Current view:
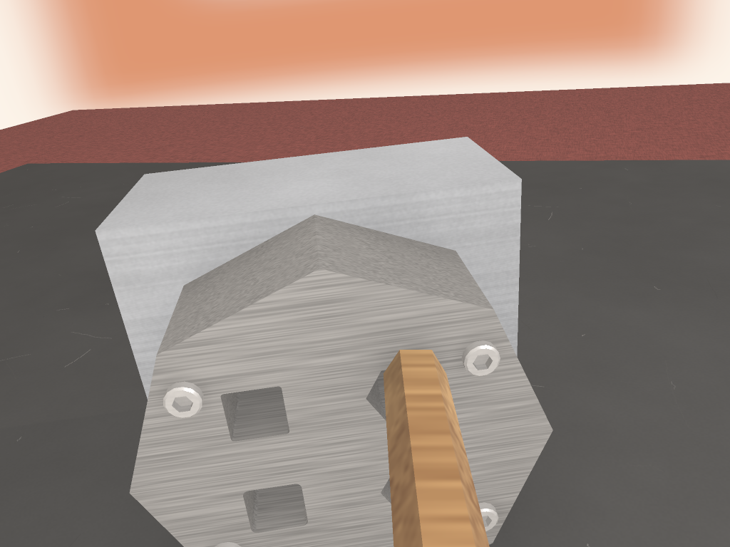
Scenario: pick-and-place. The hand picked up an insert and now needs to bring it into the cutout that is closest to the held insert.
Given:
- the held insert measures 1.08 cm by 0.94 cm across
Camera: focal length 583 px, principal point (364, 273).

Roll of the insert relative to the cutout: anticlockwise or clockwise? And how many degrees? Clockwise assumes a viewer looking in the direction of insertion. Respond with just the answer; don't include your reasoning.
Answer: Clockwise, 5°
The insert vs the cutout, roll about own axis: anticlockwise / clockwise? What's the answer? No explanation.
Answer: Clockwise
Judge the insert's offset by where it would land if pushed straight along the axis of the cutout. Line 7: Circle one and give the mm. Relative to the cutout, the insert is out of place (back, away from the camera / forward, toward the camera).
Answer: Forward, toward the camera, 4 mm
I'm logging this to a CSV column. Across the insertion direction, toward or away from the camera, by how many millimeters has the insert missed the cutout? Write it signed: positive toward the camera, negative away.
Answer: 4
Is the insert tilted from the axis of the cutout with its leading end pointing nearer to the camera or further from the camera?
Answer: Further
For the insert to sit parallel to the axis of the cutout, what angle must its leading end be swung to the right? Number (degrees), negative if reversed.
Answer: -5
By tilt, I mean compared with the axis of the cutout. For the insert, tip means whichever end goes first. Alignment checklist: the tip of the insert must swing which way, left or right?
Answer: left
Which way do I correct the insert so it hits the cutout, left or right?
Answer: left
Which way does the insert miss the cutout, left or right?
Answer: right
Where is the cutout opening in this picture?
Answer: (401, 393)
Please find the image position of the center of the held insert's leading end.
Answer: (414, 373)
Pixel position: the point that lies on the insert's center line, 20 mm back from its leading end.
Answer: (426, 449)
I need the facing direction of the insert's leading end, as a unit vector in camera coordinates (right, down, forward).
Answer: [0.00, -0.37, 0.93]
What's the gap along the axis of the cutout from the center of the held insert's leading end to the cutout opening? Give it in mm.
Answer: 1 mm
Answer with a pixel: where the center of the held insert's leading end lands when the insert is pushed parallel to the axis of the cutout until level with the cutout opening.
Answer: (414, 371)
